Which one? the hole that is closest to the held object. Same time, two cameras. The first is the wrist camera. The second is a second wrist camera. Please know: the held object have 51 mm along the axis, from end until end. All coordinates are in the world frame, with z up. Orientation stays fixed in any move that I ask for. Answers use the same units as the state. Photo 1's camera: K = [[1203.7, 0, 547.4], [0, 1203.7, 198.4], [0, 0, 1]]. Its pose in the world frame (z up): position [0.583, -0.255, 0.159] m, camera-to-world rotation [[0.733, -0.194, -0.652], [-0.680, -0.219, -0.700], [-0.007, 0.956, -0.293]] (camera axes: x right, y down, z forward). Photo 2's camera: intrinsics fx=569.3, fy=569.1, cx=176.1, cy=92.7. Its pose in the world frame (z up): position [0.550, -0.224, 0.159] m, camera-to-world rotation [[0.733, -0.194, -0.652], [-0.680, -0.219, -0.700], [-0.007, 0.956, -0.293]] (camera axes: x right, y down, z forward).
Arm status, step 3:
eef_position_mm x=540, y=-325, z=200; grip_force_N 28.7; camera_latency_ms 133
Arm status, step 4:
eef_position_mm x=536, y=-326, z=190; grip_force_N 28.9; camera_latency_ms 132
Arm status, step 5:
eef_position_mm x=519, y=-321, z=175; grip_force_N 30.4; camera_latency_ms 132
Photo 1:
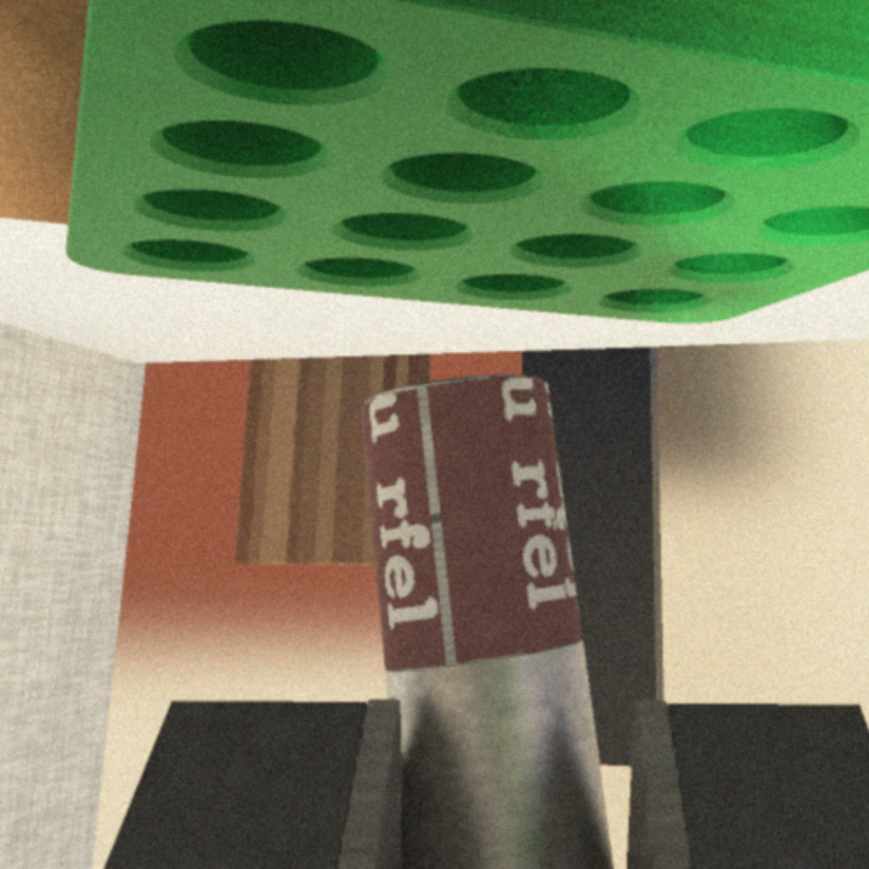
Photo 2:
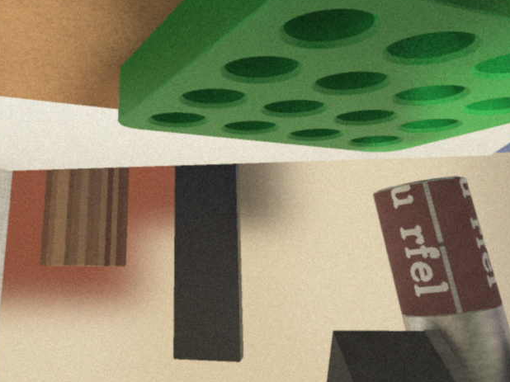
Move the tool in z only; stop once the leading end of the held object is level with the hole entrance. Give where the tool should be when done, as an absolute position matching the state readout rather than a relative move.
x=519, y=-321, z=150
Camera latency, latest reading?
132 ms
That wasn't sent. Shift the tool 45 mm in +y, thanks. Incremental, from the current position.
x=0, y=45, z=0
